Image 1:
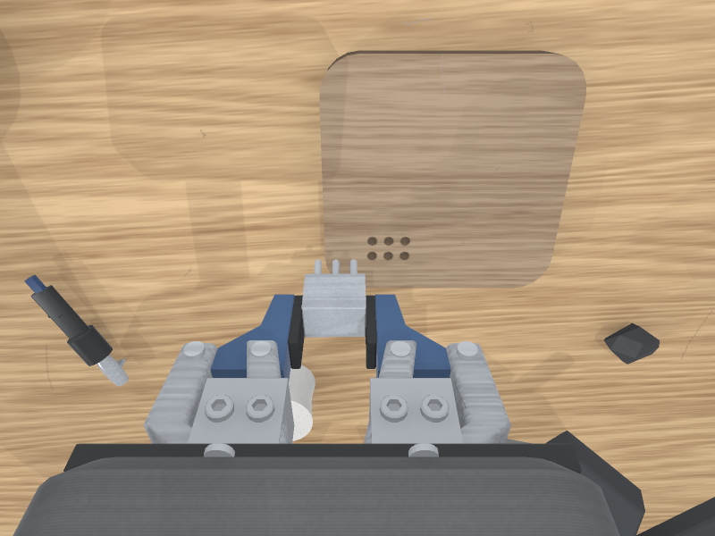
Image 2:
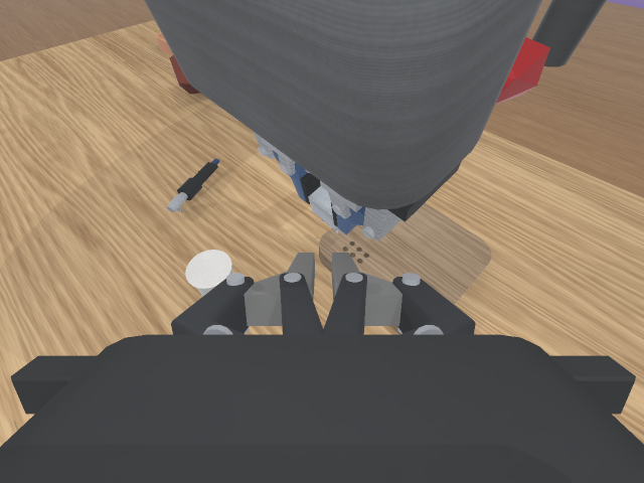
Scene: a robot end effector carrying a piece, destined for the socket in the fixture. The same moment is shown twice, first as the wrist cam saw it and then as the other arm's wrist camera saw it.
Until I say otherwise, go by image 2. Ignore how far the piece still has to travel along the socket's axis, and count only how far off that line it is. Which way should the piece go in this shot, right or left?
It should go right.
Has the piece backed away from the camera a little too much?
Yes
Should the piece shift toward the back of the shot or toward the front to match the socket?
Toward the front
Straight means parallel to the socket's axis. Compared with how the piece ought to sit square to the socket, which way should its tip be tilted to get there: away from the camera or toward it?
Toward it
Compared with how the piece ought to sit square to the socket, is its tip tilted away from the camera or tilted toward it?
Away from the camera
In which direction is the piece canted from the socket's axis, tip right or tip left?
right
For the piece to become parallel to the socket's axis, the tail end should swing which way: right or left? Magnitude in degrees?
7 deg right
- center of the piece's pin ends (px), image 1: (336, 268)
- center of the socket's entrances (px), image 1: (388, 249)
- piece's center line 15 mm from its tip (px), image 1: (335, 305)
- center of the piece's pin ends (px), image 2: (334, 222)
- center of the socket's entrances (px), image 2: (356, 251)
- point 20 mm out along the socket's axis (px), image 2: (360, 227)
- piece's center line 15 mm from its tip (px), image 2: (330, 206)
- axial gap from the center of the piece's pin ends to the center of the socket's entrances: 10.8 mm
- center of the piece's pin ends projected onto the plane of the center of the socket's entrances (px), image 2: (333, 235)
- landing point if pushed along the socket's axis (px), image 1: (337, 252)
